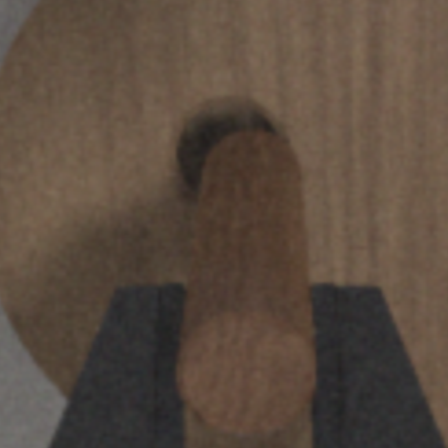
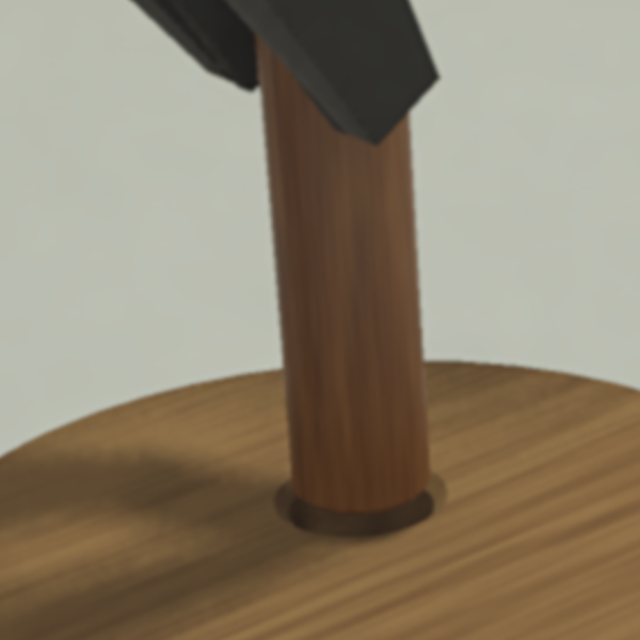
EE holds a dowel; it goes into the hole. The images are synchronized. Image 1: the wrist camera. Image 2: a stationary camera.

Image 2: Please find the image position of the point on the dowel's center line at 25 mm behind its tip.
[341, 189]
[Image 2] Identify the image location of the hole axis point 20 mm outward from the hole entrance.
[344, 266]
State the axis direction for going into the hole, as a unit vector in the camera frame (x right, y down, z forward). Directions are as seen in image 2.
[0.09, 0.88, 0.46]
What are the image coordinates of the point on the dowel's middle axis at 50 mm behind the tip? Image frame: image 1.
[246, 373]
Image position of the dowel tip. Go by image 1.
[252, 176]
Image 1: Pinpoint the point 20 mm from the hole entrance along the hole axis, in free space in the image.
[225, 217]
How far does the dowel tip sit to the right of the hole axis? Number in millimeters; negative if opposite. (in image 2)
0
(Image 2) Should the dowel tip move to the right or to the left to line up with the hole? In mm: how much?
0 mm
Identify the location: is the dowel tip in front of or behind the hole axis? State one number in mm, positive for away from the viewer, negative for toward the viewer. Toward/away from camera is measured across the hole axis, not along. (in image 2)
-3
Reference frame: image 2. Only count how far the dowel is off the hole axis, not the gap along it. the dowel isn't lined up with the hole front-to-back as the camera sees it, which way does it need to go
back, away from the camera
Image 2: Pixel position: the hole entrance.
[360, 496]
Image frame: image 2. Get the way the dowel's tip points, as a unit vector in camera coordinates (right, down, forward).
[0.09, 0.88, 0.46]
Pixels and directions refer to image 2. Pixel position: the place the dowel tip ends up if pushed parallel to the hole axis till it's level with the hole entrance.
[363, 513]
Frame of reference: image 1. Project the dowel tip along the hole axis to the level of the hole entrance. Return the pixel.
[252, 169]
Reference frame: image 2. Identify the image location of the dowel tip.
[361, 486]
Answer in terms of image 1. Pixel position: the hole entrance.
[229, 157]
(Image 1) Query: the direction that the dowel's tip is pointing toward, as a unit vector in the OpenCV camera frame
[0.00, -0.42, 0.91]
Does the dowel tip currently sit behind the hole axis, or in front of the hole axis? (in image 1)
Behind
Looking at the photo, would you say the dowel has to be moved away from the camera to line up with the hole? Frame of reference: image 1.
No
